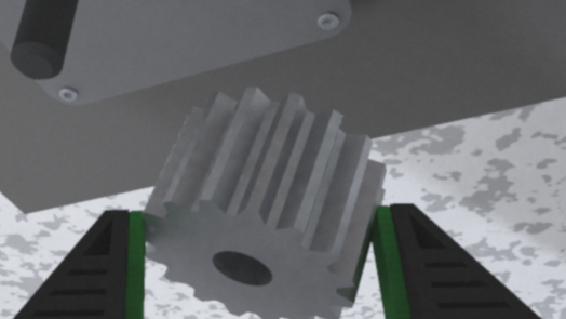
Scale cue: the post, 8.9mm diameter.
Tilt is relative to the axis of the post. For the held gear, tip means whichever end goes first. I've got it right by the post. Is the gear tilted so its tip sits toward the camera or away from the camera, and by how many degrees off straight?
Tip toward the camera, 4°
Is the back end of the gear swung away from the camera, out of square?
Yes
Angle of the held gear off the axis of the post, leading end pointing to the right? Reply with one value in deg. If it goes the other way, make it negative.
15
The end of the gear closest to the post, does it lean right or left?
It leans right.
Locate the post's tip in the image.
[34, 67]
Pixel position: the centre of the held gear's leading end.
[281, 161]
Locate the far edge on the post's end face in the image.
[35, 79]
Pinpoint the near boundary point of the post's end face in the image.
[34, 55]
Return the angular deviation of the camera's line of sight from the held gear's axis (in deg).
55
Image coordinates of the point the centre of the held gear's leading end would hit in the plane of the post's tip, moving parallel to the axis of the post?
[283, 92]
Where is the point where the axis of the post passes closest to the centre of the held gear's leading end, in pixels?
[17, 134]
